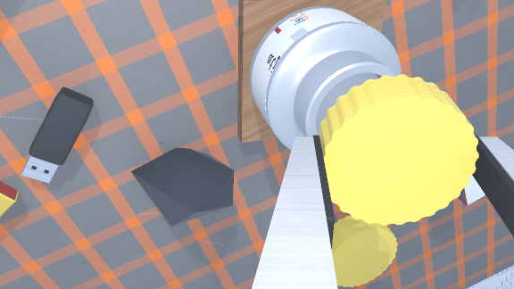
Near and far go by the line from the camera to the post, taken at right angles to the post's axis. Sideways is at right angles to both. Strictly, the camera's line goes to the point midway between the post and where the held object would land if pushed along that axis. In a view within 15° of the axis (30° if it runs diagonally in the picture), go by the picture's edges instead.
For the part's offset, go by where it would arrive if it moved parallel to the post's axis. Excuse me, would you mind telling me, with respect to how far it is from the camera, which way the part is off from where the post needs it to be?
Too near the camera

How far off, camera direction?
1 mm too close to the camera.

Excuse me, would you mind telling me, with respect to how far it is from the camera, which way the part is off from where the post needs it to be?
Too near the camera

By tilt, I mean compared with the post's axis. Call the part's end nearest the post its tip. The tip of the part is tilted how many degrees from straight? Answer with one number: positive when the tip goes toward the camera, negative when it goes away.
-13°

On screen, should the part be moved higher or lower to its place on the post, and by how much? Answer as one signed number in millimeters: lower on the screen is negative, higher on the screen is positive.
-1 mm

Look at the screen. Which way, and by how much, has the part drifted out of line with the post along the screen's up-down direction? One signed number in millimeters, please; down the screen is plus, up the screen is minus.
-1 mm

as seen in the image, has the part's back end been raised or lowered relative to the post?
it's been lowered.

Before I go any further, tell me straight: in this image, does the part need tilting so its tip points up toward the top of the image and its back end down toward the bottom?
No
